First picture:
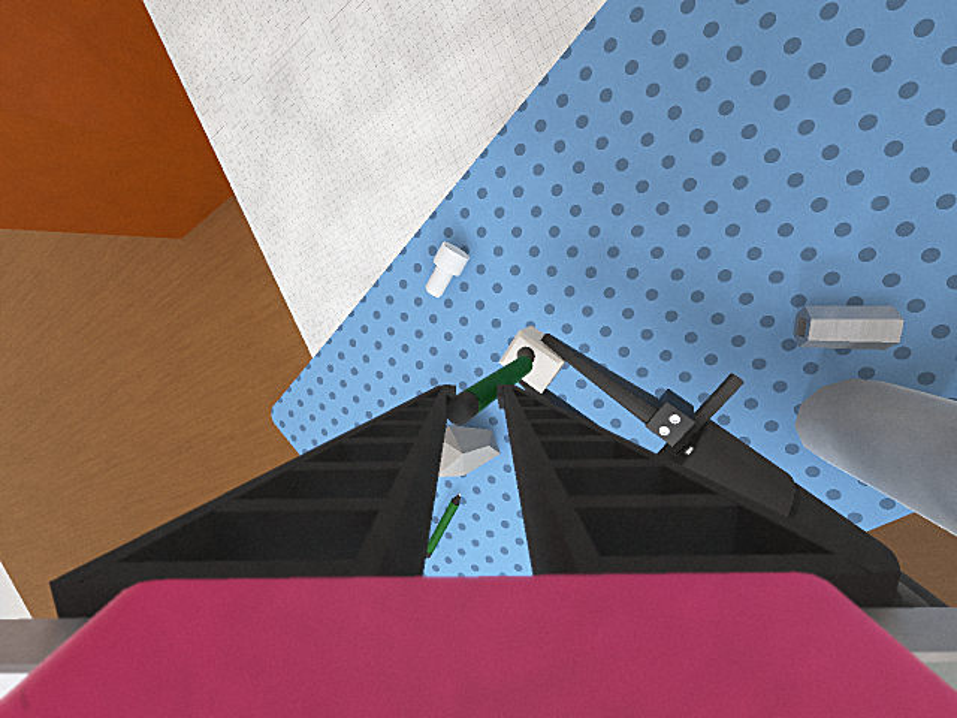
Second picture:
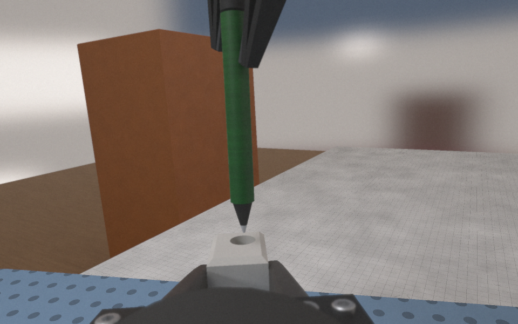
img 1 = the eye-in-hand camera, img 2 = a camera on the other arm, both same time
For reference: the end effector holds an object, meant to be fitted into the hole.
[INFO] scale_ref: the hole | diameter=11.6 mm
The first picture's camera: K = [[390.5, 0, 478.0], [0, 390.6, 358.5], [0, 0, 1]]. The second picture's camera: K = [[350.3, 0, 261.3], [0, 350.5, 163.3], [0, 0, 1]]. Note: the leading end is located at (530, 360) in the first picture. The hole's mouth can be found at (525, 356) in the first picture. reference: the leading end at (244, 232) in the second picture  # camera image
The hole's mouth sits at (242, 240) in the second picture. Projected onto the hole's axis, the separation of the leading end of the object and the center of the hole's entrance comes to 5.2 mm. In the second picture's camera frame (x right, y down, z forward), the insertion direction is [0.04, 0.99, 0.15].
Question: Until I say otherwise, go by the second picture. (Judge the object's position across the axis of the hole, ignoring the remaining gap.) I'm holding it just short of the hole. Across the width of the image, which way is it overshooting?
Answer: To the right.

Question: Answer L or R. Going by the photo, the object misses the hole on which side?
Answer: R

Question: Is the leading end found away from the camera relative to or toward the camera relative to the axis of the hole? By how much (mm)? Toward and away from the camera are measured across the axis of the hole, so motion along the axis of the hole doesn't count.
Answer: 4.5 mm toward

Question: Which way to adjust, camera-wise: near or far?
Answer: Far.

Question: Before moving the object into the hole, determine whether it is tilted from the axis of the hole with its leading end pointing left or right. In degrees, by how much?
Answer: 0 deg

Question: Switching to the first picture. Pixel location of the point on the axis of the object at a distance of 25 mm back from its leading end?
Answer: (518, 369)

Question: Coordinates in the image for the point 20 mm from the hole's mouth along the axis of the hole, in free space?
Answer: (515, 362)

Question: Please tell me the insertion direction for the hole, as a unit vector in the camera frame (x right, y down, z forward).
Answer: [0.38, -0.18, 0.91]

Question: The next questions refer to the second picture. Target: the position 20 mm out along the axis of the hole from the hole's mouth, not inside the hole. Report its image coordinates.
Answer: (240, 197)

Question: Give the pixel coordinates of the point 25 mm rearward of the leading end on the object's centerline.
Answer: (241, 176)

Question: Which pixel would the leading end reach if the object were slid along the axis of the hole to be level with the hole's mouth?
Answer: (244, 243)

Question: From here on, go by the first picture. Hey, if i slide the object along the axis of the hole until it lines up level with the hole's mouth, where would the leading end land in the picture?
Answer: (532, 359)
